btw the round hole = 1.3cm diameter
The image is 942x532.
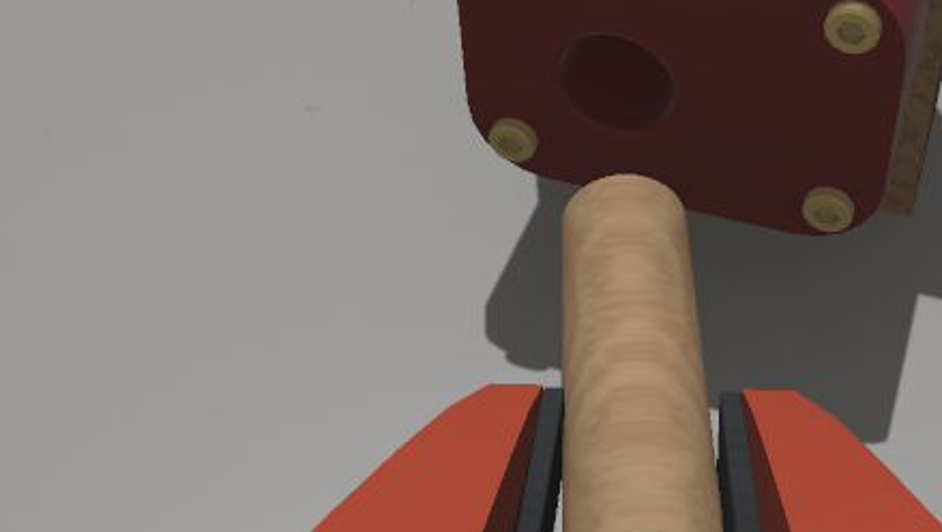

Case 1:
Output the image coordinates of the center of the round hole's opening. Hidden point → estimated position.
(614, 87)

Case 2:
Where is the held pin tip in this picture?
(623, 216)

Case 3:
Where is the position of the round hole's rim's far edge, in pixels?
(597, 126)

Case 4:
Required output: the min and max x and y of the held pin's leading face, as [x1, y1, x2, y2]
[576, 178, 670, 252]

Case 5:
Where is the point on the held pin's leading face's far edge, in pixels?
(609, 251)

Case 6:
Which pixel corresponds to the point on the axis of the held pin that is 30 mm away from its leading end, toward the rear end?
(636, 432)

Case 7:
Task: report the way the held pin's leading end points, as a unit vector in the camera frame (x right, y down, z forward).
[-0.07, -0.55, 0.83]

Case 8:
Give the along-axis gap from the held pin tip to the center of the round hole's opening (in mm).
10 mm

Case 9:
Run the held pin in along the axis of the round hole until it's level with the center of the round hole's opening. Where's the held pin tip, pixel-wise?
(652, 150)

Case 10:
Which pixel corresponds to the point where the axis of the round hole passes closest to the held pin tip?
(582, 152)

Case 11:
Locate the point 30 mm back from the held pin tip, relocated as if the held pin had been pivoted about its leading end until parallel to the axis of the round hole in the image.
(518, 451)

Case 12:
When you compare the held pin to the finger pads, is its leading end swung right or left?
left

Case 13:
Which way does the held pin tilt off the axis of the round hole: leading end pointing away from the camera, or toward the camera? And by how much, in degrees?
away, 14°

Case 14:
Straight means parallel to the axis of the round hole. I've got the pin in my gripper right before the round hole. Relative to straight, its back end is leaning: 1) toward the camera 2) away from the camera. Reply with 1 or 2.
1

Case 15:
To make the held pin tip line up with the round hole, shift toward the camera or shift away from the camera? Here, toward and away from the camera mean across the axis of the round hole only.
toward

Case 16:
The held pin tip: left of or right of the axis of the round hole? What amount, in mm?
right, 7 mm

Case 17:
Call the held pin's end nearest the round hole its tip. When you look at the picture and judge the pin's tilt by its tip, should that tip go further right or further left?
The tip should go further right.
